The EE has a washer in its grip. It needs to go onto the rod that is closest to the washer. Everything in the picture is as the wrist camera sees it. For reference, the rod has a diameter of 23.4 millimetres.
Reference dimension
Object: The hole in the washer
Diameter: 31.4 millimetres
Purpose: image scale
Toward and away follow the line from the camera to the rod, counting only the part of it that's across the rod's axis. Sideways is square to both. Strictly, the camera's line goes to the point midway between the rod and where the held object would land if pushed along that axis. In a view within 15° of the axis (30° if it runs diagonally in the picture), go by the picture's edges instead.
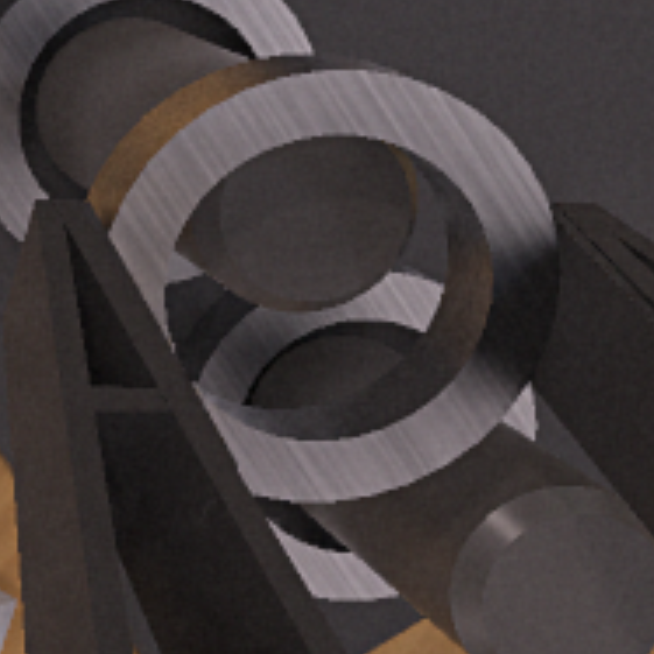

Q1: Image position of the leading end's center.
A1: (290, 263)
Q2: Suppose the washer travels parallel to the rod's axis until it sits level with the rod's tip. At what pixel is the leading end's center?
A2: (280, 257)
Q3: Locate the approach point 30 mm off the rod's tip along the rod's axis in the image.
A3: (528, 328)
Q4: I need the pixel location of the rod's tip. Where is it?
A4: (315, 210)
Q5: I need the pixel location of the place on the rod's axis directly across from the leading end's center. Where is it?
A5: (325, 216)
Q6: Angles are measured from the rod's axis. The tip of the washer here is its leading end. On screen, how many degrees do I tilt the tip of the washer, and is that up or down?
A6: 2°, down
